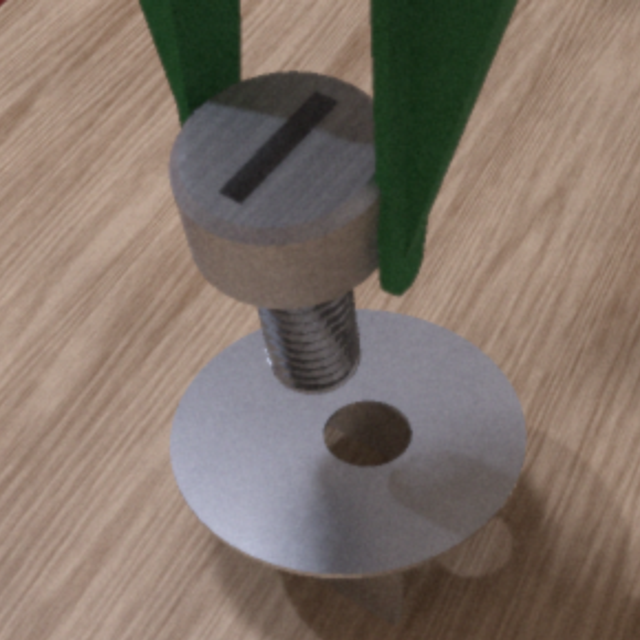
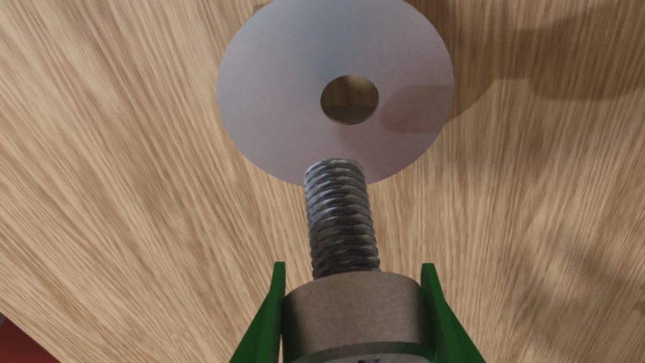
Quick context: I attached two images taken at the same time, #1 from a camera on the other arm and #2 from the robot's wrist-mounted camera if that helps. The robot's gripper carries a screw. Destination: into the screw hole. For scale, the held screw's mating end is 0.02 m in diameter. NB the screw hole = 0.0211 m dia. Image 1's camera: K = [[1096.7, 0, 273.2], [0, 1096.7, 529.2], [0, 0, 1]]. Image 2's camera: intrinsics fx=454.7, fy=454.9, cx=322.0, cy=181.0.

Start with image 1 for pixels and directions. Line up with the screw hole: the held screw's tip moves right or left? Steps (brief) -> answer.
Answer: Tip at (315, 358), screw hole at (367, 433)
Gap along the axis ≈ 28.6 mm
Pushed straight in, it lands at (321, 447)
Its miss has a component of 46.9 px left
Scale that way ≈ 4.25 px/mm
Offset = 46.9 / 4.25 = 11.0 mm
So: Right
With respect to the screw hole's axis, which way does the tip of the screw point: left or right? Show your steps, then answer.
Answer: Tip at (315, 358)
50 mm back along its center line: (287, 195)
If it were straight, that would be at (301, 155)
The difference has a component of 14.5 px left
At about 5.68 px/mm, that's 14.5 / 5.68 = 2.6 mm
Its rear end leans asin(2.6 / 50) = 3° that way, so its tip points right
So: Right
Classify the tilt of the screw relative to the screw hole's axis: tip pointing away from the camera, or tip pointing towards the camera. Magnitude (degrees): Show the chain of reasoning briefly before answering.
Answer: If it were straight, the screw would be seen about 46° from end-on
It's seen about 35° from end-on
Its rear end leans 46 - 35 = 11° towards the camera, so its tip points away from the camera
So: 11 degrees away
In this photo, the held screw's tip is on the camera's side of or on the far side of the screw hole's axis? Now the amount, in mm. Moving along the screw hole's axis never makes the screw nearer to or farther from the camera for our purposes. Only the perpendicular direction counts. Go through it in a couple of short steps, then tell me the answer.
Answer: Image 1: tip at (315, 358), screw hole at (367, 433)
Image 2: tip at (333, 174), screw hole at (349, 101)
Let g be the gap along the axis, d the offset away from image 1's camera, and s the offset to the right in image 1
s ≈ -11.0 mm
In image 1 it looks 16.1 mm out along the axis: 0.67 g + 0.74 d + 0.02 s = 16.1
In image 2 it looks 22.6 mm out along the axis: 0.54 g - 0.74 d - 0.39 s = 22.6
Solving: g = 28.6 mm, d = -3.9 mm
So: 3.9 mm to the camera's side
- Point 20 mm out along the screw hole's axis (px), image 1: (366, 372)
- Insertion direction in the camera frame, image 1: [0.08, 0.60, 0.79]
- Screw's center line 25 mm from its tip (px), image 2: (342, 242)
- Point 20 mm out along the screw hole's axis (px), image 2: (353, 134)
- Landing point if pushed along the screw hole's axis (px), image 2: (330, 123)
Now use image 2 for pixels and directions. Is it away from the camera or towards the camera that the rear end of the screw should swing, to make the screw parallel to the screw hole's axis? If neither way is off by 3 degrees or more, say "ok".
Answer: Towards
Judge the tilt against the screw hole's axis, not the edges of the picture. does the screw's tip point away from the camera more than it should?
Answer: no
